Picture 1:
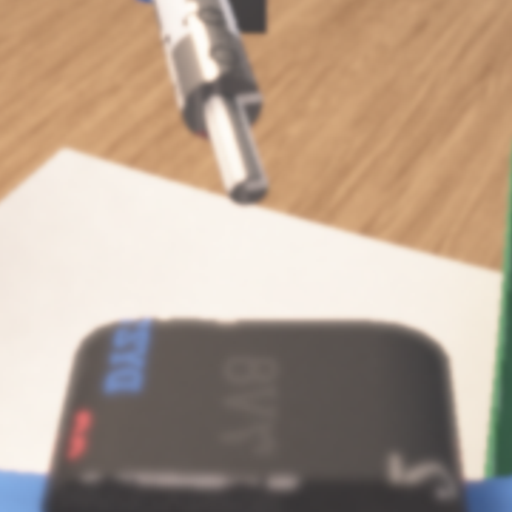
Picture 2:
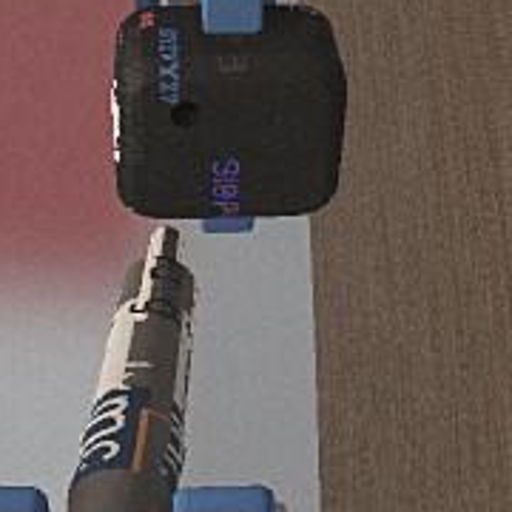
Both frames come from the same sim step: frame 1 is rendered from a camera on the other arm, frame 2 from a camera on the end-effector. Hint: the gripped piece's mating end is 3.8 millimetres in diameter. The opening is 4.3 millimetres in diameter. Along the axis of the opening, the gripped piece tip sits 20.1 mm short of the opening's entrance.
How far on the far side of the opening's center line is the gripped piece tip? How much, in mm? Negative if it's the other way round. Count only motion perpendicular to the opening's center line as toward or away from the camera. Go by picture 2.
4.1
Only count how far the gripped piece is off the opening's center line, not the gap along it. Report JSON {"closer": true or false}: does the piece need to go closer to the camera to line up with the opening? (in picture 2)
{"closer": true}
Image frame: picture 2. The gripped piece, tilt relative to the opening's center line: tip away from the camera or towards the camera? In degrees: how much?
away, 15°
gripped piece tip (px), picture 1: (248, 192)
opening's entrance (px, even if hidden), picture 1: (183, 382)
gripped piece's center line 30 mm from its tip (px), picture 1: (192, 10)
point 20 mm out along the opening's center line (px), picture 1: (204, 215)
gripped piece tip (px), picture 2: (167, 240)
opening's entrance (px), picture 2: (186, 114)
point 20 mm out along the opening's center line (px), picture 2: (190, 212)
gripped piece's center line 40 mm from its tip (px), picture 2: (133, 445)
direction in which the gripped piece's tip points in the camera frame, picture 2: [0.07, -0.23, 0.97]
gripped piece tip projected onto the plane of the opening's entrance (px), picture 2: (166, 140)
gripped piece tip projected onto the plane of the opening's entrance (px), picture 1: (234, 360)
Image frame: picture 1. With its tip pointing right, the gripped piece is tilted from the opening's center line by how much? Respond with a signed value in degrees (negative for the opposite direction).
16
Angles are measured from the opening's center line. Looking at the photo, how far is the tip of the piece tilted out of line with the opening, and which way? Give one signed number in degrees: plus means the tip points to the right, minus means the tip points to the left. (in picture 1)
16°
